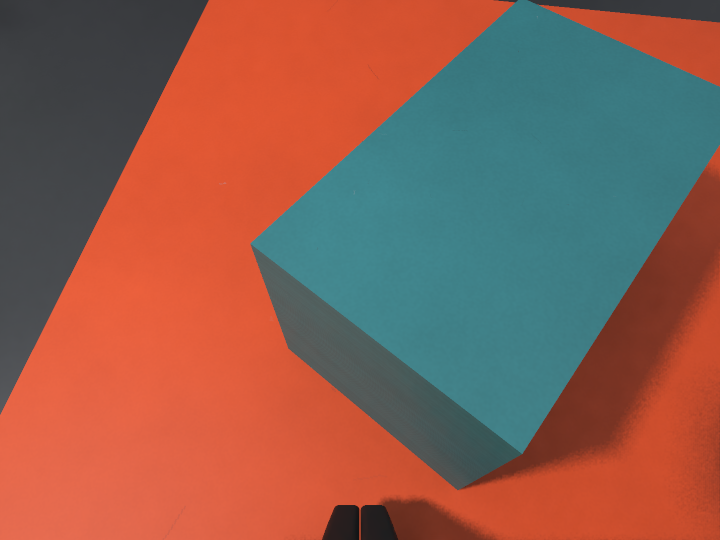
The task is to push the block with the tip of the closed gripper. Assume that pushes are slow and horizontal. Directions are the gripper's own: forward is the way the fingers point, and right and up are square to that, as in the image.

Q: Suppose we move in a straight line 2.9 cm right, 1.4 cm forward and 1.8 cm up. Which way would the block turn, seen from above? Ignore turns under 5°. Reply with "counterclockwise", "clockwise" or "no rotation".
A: counterclockwise
